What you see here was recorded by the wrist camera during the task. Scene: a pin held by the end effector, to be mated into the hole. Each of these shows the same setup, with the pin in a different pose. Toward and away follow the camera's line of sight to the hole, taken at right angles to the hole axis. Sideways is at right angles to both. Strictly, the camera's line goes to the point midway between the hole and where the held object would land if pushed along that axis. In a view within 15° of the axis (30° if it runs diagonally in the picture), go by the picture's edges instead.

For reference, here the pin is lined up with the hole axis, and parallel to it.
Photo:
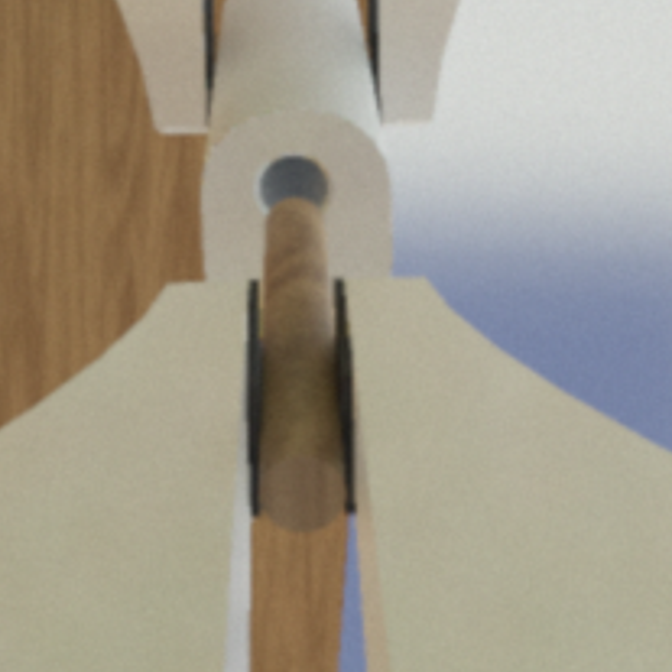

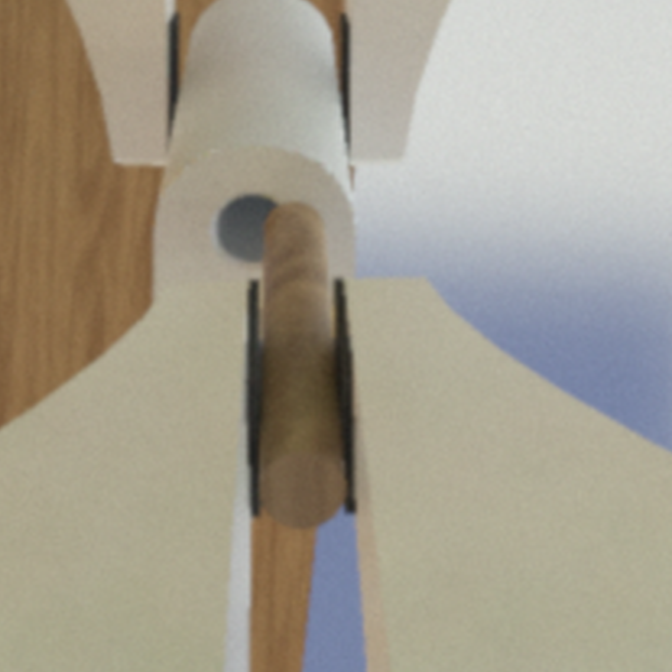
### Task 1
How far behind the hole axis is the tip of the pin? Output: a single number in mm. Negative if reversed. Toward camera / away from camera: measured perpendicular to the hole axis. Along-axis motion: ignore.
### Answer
-0.1
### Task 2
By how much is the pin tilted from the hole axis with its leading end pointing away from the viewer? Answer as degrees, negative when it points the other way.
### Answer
0.0
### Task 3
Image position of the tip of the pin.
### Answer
(294, 230)
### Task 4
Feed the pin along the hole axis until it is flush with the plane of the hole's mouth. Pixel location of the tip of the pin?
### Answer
(294, 229)
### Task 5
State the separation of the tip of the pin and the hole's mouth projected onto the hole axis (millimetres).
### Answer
0.2 mm

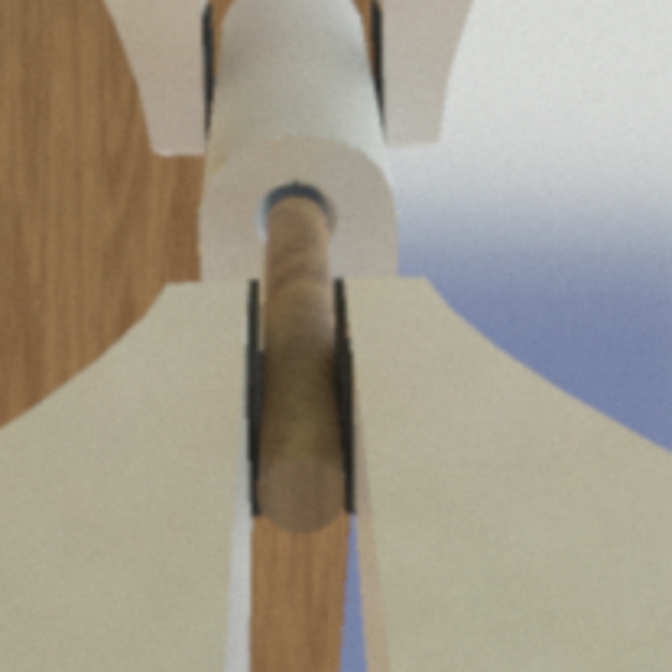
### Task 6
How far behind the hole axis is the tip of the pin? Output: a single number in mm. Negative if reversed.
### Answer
-0.5
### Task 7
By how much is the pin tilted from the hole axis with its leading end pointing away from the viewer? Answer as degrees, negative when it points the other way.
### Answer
-0.2
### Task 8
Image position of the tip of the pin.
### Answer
(296, 225)
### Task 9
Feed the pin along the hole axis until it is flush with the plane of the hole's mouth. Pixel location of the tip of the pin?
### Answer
(295, 212)
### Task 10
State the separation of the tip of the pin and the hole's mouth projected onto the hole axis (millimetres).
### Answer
2.9 mm

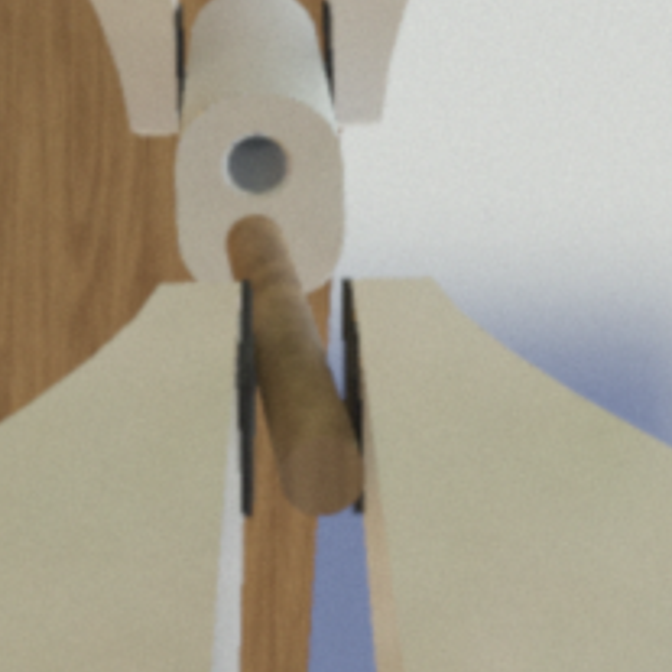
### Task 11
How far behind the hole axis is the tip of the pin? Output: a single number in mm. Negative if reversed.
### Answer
-1.4
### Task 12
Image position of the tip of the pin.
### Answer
(255, 243)
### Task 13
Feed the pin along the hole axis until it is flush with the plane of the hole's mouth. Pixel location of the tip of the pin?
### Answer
(251, 152)
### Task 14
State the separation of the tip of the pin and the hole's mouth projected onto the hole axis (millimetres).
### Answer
26.9 mm

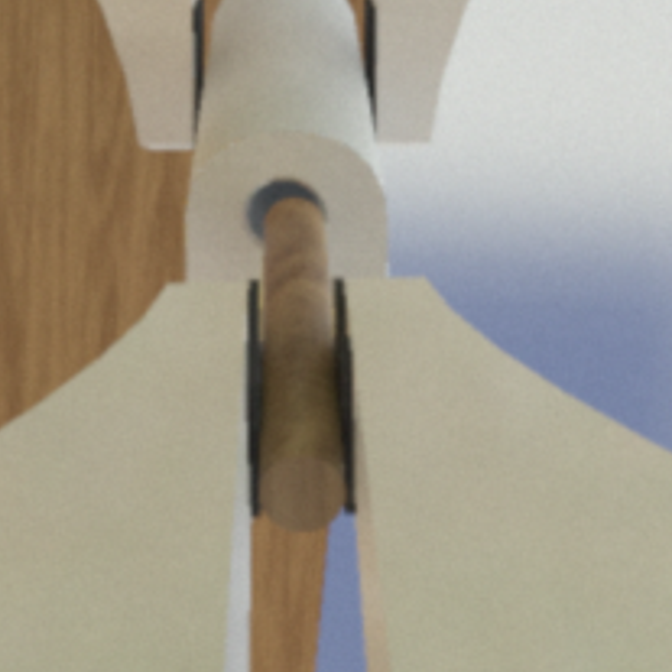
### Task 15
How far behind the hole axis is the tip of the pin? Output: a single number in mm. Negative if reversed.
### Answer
0.9
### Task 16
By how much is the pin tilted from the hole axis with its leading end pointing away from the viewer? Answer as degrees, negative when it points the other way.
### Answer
0.0
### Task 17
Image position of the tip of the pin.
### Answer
(294, 226)
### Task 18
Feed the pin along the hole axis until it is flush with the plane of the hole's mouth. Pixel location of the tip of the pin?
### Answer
(294, 225)
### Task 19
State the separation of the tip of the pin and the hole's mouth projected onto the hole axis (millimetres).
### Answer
0.2 mm

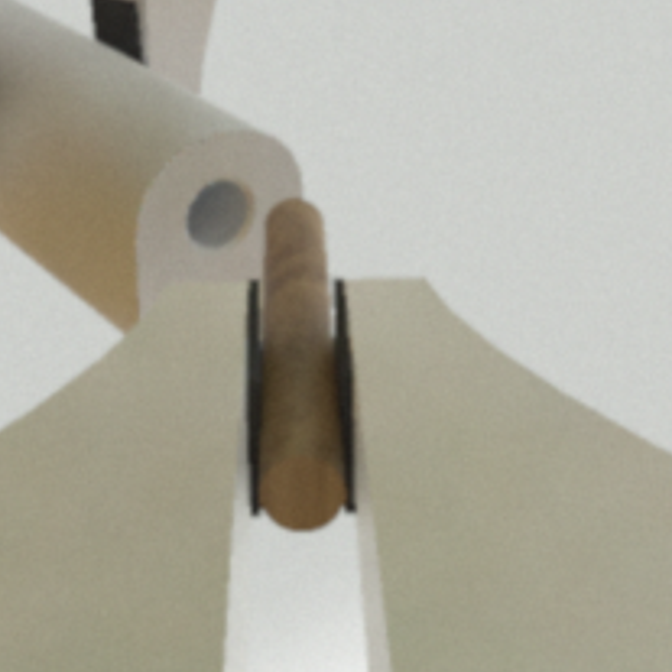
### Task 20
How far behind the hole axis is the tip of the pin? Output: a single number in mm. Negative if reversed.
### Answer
3.2
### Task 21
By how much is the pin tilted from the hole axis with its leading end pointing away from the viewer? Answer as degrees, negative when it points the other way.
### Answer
28.8
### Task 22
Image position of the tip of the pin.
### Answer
(294, 226)
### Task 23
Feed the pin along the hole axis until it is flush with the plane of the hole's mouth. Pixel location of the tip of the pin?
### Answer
(260, 205)
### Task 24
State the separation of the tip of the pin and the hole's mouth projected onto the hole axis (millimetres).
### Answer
5.3 mm

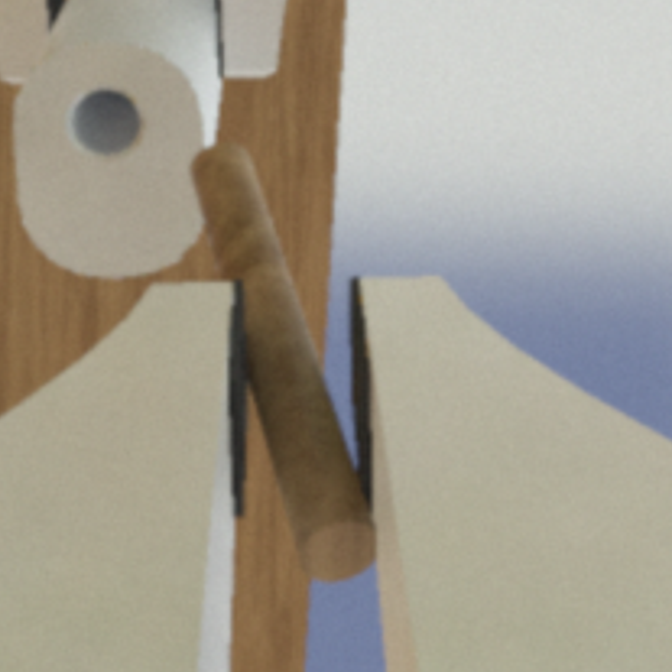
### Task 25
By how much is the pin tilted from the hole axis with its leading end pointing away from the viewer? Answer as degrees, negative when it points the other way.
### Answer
-12.6
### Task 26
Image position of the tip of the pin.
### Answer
(220, 167)
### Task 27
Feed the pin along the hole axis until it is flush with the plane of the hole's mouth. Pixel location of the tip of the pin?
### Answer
(224, 125)
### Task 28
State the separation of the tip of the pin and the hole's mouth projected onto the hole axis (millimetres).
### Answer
11.2 mm

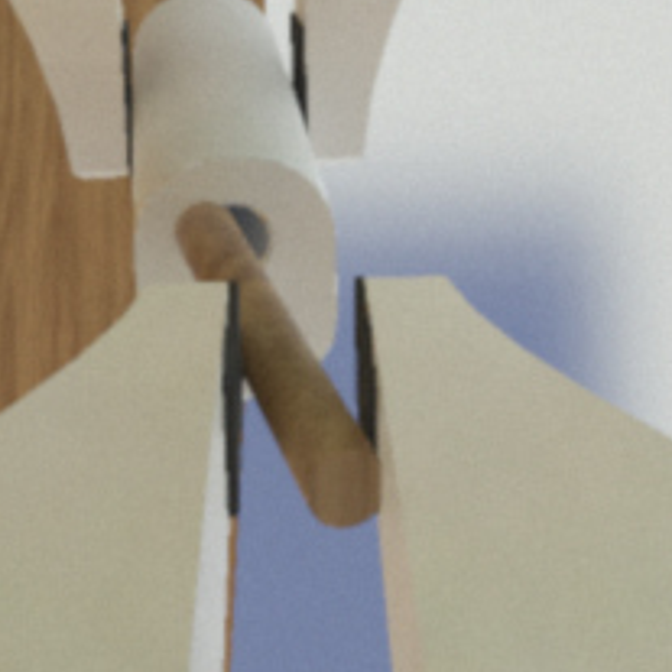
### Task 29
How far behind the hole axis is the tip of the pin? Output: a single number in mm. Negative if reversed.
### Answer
-1.6
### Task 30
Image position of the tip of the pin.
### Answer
(204, 230)
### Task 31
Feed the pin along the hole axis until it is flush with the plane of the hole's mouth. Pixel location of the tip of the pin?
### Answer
(203, 227)
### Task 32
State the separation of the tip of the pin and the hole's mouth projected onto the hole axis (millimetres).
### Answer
0.6 mm
